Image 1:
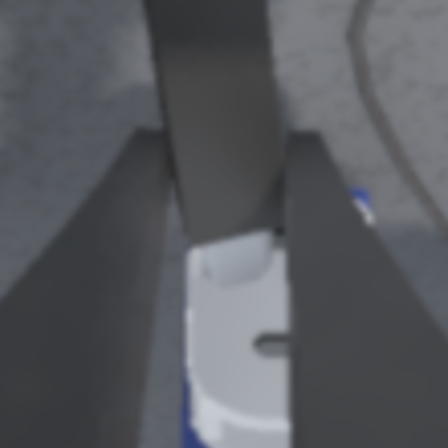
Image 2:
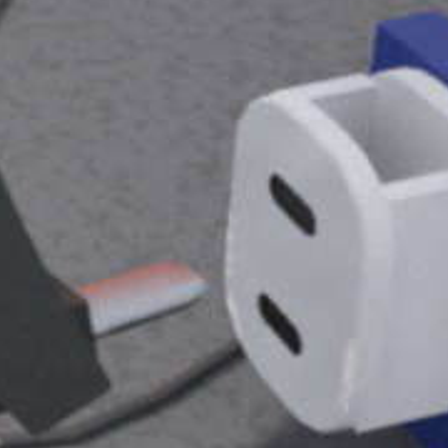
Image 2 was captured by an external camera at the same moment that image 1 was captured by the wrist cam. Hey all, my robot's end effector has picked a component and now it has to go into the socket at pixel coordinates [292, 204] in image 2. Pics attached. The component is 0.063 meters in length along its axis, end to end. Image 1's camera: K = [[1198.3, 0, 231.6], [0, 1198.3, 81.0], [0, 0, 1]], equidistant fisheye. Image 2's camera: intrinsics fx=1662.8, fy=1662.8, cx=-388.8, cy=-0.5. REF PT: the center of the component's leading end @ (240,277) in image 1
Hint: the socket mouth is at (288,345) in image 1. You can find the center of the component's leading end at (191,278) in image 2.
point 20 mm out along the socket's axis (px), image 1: (294,277)
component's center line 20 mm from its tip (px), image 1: (228,187)
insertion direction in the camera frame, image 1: [0.01, 0.63, 0.77]
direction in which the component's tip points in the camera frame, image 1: [0.08, 0.68, 0.73]
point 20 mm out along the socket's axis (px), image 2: (141,237)
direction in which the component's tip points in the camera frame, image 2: [0.95, -0.27, 0.16]
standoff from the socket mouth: 17.1 mm
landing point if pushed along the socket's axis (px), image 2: (323,249)
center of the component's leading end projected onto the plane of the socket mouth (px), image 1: (240,334)
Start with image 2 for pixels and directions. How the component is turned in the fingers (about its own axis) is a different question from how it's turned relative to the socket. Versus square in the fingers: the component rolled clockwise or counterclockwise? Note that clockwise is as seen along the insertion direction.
counterclockwise
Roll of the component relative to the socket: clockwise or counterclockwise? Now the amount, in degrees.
15° counterclockwise
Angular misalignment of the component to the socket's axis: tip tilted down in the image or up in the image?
up
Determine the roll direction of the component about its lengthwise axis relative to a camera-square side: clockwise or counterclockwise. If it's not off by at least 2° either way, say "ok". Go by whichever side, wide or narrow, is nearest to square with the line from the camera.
clockwise
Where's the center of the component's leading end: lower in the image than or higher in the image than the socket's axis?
lower
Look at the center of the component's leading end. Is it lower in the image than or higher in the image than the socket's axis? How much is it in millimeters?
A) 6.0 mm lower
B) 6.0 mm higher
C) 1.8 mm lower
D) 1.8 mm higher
A
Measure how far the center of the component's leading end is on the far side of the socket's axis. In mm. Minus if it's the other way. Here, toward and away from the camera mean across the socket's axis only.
-4.3
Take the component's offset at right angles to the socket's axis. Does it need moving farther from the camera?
Yes.
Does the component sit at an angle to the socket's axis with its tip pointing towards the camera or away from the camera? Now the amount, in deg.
1° away
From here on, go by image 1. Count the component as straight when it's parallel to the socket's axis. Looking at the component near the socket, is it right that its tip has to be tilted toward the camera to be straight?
No
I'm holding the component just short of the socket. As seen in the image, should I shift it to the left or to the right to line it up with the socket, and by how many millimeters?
To the right, 7.2 mm
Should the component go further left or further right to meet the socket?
right
